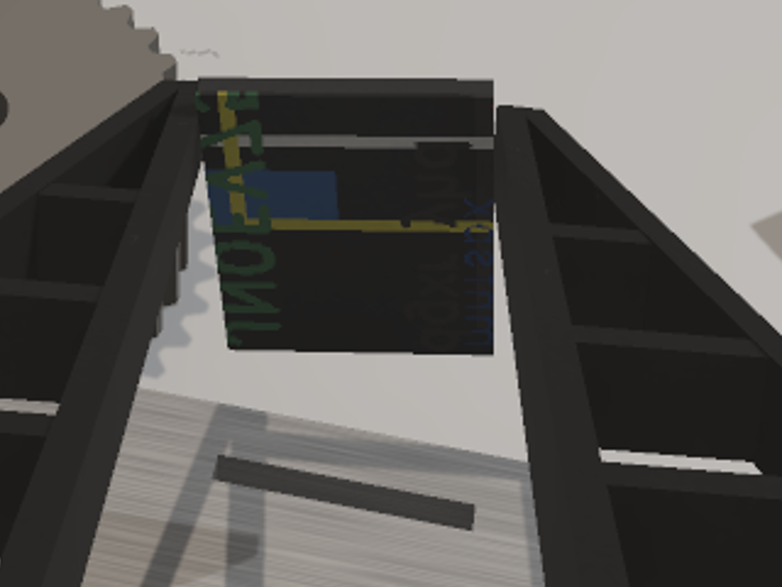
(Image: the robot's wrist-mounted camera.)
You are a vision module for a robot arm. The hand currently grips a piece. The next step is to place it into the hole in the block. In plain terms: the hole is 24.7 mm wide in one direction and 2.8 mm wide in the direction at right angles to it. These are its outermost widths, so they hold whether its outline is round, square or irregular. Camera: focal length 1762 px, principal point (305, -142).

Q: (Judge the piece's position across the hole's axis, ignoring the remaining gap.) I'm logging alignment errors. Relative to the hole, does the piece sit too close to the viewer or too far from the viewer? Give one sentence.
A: It sits too far from the viewer.
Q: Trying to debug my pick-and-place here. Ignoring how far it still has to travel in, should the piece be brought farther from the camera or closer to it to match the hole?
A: Closer
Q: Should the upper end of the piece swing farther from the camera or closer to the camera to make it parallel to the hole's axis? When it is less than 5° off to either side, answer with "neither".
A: neither
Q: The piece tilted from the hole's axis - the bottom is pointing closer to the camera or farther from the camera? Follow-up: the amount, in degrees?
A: Closer, 1°
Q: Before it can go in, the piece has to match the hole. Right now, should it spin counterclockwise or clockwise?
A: clockwise
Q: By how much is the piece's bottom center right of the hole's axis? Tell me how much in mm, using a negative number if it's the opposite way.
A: 0.4
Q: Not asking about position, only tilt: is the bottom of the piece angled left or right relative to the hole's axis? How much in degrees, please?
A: Right, 6°
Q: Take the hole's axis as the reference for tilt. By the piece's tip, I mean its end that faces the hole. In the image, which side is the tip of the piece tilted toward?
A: Right
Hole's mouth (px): (343, 492)
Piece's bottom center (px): (360, 345)
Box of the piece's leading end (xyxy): [228, 333, 493, 357]
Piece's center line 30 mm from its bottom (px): (344, 103)
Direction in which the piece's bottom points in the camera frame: [0.06, 0.81, 0.58]
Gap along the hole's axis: 14.8 mm
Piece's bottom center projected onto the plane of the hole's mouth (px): (352, 441)
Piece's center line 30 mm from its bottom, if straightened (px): (380, 111)
